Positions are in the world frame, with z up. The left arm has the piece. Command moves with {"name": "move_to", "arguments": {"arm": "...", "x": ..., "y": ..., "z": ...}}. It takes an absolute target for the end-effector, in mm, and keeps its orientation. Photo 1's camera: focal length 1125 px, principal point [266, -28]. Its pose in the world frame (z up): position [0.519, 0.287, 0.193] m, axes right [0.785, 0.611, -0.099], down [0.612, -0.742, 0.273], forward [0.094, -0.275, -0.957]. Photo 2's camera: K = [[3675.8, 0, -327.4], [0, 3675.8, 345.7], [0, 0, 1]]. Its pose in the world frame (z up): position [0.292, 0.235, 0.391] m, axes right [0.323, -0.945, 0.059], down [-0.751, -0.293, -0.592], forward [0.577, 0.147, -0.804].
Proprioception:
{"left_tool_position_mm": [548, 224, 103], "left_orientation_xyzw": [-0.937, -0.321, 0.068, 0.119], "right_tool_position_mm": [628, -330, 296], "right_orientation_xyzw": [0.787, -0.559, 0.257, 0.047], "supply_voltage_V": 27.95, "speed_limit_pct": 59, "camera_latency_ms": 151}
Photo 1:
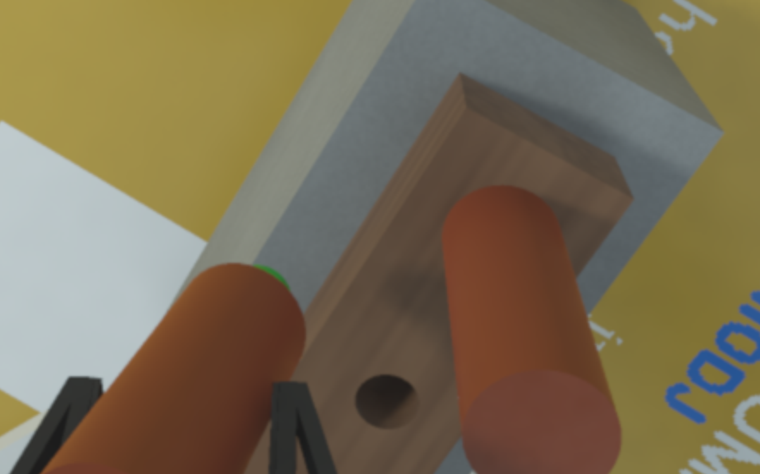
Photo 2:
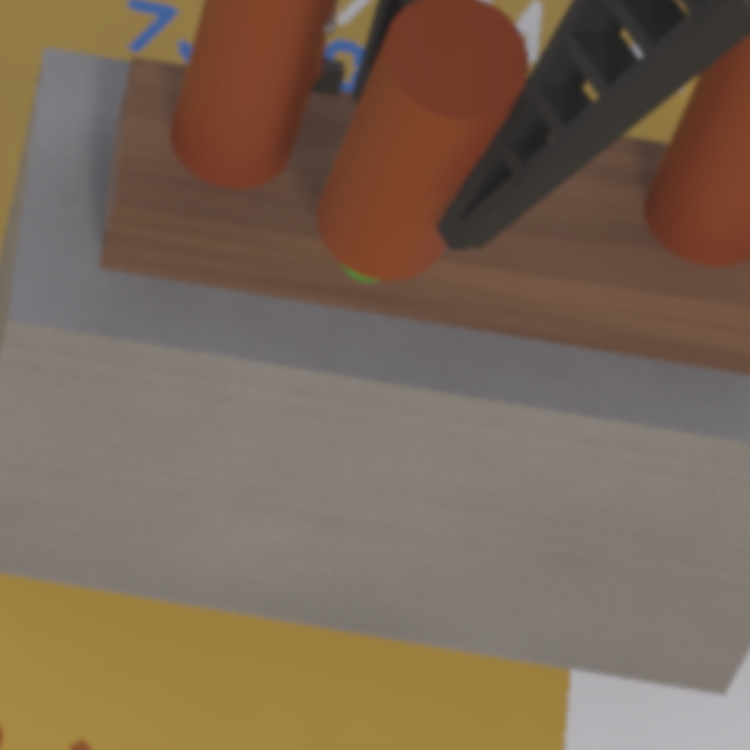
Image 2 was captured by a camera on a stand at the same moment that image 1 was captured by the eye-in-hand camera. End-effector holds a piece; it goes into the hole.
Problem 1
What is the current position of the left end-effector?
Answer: [548, 224, 103]
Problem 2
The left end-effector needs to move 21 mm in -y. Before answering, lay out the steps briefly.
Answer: Now at [548, 224, 103]
Move by [0, -21, 0]
x: 548 + 0 = 548
y: 224 - 21 = 203
z: 103 + 0 = 103
Final answer: {"name": "move_to", "arguments": {"arm": "left", "x": 548, "y": 203, "z": 103}}
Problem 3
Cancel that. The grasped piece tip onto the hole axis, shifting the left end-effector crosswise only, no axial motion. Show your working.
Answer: Now at [548, 224, 103]
Move by [25, -9, 0]
x: 548 + 25 = 573
y: 224 - 9 = 215
z: 103 + 0 = 103
Final answer: {"name": "move_to", "arguments": {"arm": "left", "x": 573, "y": 215, "z": 103}}
